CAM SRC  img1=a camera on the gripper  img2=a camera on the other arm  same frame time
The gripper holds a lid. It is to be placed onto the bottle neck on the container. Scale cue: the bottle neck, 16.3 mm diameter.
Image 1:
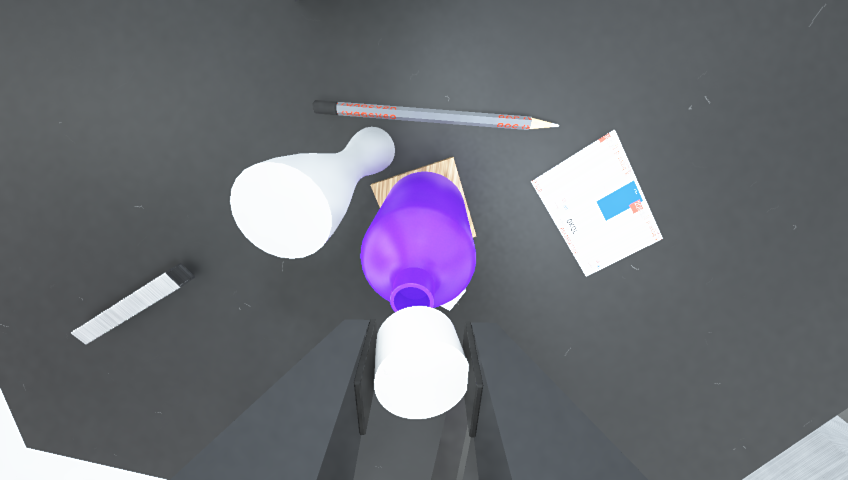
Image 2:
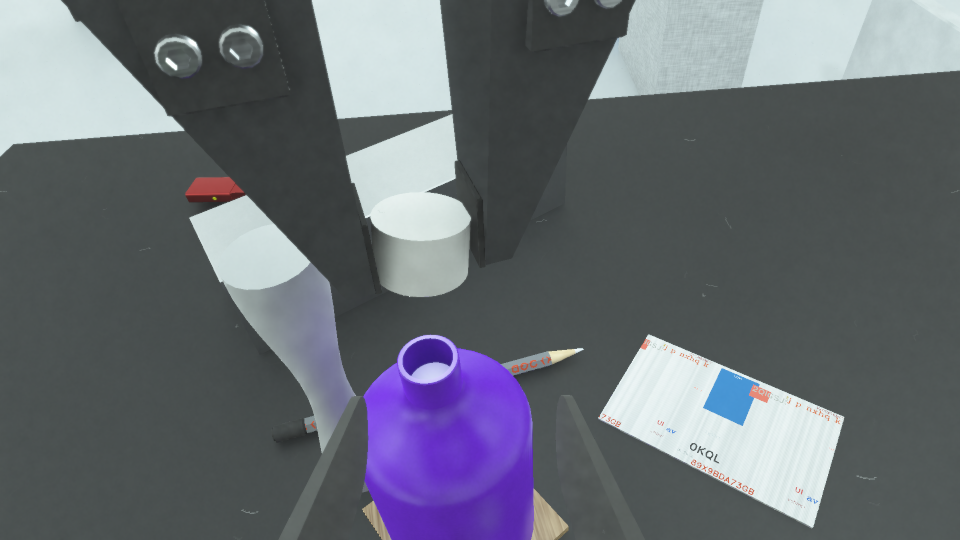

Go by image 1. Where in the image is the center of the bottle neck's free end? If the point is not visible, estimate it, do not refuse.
[411, 302]
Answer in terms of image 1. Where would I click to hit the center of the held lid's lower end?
[416, 341]
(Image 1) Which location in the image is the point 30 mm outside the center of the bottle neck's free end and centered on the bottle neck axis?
[402, 369]
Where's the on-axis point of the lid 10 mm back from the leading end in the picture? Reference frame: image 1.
[420, 366]
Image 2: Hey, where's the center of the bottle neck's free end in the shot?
[427, 358]
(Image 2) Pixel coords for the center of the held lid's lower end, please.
[421, 269]
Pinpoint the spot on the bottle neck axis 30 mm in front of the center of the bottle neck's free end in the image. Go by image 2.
[409, 277]
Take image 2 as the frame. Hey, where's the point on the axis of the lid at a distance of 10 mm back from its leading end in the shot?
[421, 233]
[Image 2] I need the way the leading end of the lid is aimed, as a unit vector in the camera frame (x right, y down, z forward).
[-0.06, 0.83, 0.56]
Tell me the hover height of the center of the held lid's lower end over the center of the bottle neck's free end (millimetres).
25.6
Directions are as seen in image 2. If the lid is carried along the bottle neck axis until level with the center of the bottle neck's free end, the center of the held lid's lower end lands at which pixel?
[434, 337]
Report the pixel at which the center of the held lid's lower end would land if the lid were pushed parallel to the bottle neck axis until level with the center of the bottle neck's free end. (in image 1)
[421, 288]
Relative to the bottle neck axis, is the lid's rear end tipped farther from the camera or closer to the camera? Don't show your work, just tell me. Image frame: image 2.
Farther
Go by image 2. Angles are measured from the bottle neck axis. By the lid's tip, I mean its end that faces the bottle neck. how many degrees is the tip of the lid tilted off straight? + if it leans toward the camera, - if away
+9°
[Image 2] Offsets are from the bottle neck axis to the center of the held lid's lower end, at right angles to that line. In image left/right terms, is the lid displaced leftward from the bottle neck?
No
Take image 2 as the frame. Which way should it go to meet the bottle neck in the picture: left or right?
Left
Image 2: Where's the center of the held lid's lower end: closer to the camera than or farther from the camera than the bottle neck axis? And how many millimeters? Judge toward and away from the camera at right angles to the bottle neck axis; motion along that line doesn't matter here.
6.4 mm farther
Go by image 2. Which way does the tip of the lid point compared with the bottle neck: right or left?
Left
